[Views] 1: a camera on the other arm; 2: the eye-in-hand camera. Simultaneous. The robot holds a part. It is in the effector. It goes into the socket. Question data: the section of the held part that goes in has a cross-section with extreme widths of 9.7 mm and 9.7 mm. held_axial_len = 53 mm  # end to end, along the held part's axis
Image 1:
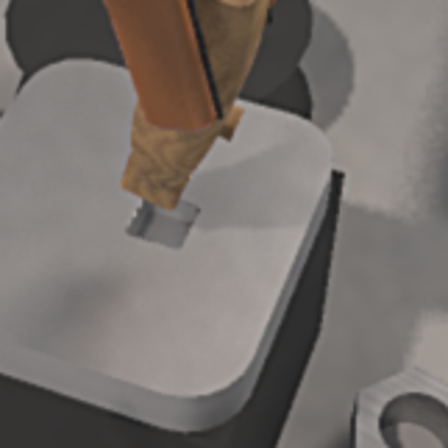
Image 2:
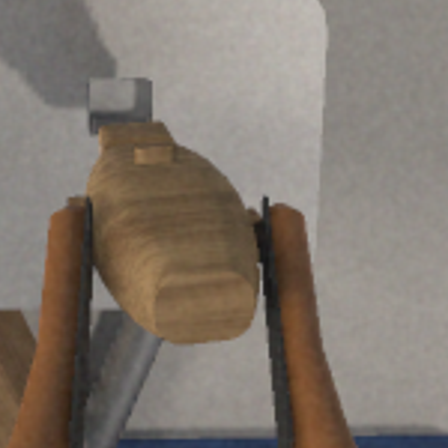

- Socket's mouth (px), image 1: (163, 220)
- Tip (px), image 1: (156, 177)
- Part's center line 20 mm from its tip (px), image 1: (181, 113)
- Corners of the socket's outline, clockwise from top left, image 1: (147, 191), (200, 207), (179, 249), (124, 233)
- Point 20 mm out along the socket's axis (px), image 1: (158, 139)
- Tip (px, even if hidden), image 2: (132, 155)
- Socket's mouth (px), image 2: (120, 108)
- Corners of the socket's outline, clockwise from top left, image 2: (87, 79), (152, 79), (152, 136), (88, 136)
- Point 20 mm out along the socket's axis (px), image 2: (119, 184)
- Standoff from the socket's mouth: 13.2 mm
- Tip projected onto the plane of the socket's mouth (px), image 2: (132, 107)
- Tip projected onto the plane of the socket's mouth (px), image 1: (159, 228)
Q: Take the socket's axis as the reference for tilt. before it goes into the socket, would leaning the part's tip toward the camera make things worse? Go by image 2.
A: no
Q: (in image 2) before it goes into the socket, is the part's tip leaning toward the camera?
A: no
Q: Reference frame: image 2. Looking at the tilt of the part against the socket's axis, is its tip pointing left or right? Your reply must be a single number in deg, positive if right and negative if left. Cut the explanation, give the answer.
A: -7
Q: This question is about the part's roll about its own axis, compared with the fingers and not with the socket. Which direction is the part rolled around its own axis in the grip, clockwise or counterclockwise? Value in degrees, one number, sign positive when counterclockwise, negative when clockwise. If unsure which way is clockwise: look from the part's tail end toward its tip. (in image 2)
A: 2
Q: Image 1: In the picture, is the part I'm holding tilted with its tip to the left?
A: Yes
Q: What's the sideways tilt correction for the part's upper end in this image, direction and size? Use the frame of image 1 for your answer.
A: Left, 12°
